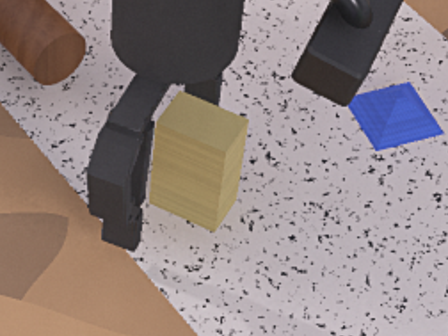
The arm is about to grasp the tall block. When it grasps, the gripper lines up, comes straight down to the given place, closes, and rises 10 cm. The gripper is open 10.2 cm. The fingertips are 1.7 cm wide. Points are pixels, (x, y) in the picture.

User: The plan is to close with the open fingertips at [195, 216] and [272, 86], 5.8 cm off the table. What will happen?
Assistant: It's held firmly, and lifts cleanly.
